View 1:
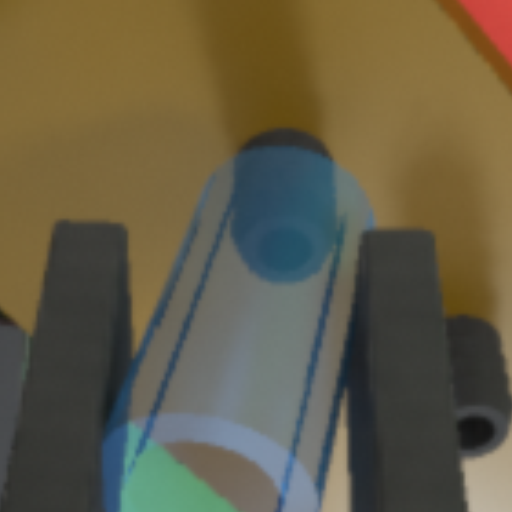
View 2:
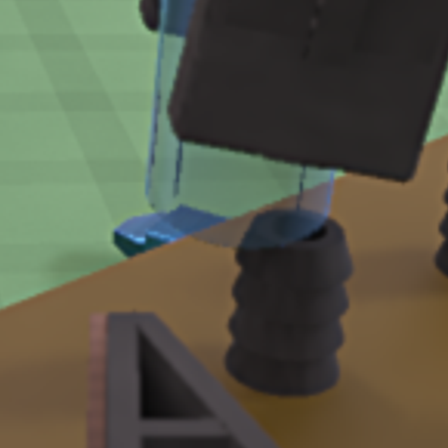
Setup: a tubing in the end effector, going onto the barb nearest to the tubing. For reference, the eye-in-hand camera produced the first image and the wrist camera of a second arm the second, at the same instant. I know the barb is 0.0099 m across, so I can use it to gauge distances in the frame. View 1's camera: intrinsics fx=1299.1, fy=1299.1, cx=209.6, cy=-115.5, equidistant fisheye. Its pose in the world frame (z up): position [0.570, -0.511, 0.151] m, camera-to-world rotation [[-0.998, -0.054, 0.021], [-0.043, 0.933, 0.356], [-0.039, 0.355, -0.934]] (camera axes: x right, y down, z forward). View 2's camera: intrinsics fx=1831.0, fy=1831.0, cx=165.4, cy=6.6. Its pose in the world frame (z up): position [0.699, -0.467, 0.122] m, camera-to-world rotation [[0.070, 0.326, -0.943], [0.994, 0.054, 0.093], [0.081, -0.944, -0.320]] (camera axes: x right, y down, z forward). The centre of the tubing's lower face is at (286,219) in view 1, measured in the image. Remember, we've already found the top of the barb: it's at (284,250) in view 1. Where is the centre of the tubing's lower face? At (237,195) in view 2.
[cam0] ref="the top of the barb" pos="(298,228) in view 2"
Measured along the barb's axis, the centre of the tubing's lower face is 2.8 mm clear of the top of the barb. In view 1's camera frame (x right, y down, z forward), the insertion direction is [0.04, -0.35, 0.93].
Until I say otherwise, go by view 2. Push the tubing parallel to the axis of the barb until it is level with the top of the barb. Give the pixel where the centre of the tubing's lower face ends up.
(233,226)
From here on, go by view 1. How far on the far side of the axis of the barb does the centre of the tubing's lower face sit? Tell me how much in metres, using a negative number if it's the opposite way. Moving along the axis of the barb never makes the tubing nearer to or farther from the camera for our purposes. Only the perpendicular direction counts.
-0.0054
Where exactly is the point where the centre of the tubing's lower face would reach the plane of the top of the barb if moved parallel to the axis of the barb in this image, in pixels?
(286,201)
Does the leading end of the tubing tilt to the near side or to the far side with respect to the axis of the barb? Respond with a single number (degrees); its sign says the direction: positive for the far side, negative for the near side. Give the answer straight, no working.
+1.4
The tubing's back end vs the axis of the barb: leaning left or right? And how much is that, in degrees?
left, 9.8°
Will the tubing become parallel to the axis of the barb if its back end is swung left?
no
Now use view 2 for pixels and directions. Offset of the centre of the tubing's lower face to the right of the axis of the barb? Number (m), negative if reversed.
-0.0052
